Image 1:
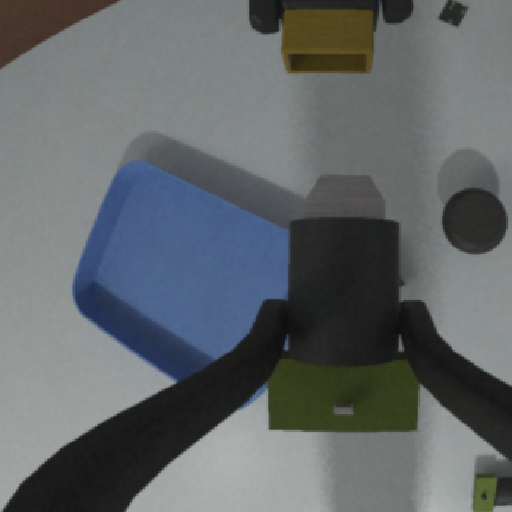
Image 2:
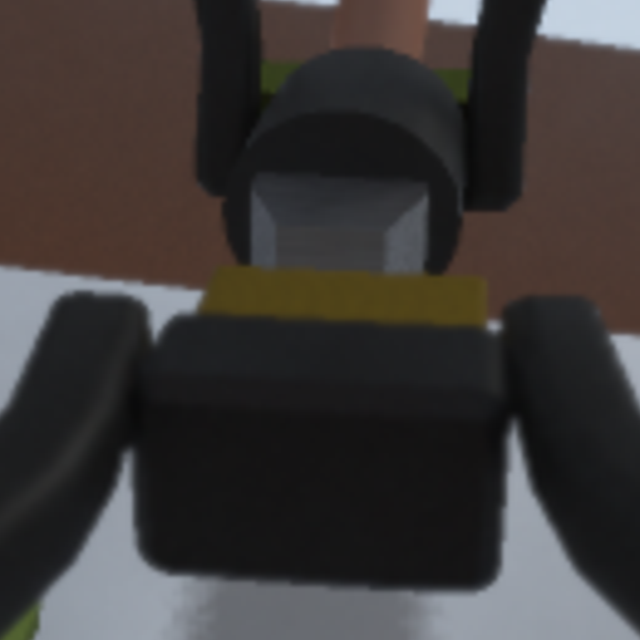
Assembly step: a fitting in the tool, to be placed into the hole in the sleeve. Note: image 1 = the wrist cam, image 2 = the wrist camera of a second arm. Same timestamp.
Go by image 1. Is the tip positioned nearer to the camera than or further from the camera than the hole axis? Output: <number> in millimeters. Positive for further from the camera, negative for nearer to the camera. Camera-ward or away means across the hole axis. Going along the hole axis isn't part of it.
3
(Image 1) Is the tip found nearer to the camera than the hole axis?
No
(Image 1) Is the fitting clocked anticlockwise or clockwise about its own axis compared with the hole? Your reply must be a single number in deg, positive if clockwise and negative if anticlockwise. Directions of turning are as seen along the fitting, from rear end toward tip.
-1
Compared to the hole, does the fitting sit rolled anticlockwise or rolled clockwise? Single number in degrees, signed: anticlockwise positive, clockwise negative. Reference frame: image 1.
1
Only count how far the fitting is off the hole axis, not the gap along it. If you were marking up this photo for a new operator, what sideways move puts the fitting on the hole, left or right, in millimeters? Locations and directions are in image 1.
Left, 4 mm
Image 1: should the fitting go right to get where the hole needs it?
no
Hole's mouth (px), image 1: [327, 62]
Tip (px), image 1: [345, 177]
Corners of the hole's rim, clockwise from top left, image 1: [287, 54], [367, 54], [365, 71], [291, 71]
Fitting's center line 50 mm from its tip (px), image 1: [343, 394]
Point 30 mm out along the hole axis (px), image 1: [325, 184]
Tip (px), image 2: [330, 254]
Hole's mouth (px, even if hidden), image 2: [349, 342]
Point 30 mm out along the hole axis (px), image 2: [377, 215]
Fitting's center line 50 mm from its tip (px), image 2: [370, 117]
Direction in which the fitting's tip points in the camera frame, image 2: [-0.10, 0.29, -0.95]
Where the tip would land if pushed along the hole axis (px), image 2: [293, 378]
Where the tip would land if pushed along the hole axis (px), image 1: [346, 69]
